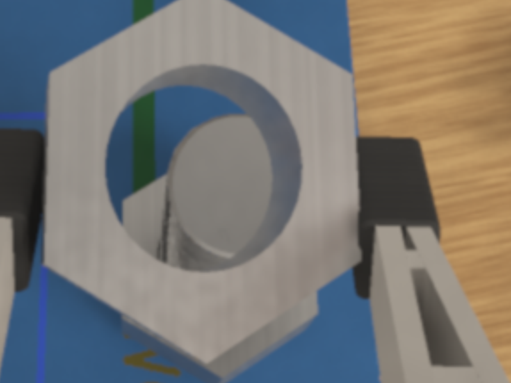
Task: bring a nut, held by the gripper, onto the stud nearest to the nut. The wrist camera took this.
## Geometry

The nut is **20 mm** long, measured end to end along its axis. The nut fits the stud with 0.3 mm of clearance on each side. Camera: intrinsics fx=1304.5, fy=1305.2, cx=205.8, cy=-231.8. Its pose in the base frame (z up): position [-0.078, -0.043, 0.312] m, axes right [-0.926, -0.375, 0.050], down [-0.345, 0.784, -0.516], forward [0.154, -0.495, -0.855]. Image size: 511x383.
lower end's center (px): (184, 176)
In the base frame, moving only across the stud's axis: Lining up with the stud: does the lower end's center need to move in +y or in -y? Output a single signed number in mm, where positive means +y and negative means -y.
-10
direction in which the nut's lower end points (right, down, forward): [-0.14, 0.35, 0.93]
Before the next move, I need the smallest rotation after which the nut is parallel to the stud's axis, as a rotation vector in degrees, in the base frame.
[7, 8, 0]
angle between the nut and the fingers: 42°
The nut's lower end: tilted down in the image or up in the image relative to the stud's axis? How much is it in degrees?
up, 10°
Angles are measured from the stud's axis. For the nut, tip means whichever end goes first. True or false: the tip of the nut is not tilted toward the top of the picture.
False
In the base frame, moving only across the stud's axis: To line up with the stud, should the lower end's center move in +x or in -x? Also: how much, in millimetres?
-x, 7 mm
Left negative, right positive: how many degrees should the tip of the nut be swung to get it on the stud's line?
5°
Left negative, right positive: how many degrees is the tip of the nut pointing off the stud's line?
-5°
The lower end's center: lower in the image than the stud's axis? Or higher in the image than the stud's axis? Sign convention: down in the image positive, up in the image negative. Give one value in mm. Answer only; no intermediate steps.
7
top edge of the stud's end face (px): (239, 116)
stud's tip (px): (240, 183)
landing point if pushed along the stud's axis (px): (177, 225)
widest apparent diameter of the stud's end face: 138 px
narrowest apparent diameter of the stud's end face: 133 px
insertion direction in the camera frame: [-0.05, 0.52, 0.86]
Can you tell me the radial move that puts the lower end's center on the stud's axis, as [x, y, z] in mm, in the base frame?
[-6.8, -10.0, 0.0]
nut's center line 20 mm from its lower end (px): (204, 165)
